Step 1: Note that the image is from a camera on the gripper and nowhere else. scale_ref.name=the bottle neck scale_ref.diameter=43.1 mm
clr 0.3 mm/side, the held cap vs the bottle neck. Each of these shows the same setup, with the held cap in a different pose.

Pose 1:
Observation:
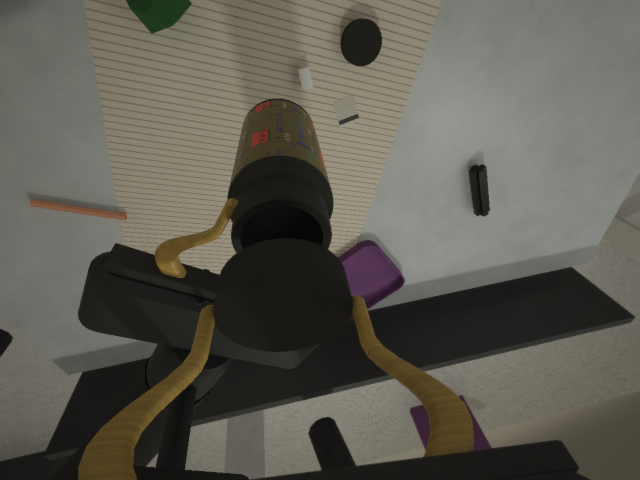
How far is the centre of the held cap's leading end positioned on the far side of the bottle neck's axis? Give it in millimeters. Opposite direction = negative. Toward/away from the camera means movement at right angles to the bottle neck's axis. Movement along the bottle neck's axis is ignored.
+3.0
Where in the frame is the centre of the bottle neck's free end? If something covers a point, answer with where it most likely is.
(282, 240)
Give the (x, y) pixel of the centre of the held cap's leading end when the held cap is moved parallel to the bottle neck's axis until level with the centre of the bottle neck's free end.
(282, 245)
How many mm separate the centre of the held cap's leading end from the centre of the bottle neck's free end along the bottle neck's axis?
23.2 mm

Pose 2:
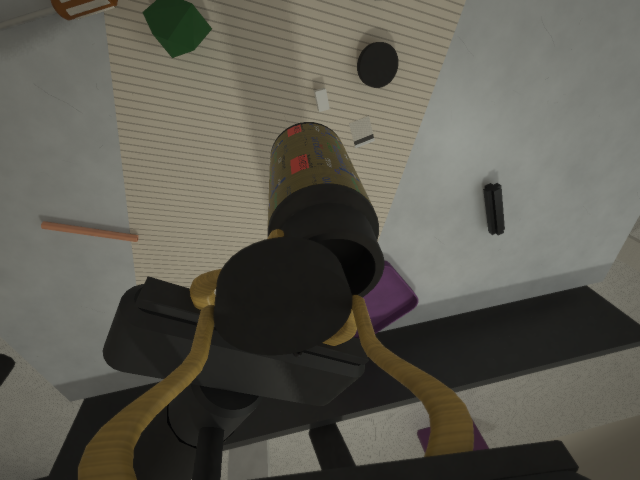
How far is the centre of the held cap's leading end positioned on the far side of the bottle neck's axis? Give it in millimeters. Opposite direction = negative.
-1.2
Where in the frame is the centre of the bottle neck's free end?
(331, 274)
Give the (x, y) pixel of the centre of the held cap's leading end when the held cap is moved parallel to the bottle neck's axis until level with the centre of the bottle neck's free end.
(282, 278)
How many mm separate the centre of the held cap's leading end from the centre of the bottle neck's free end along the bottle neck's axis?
4.8 mm
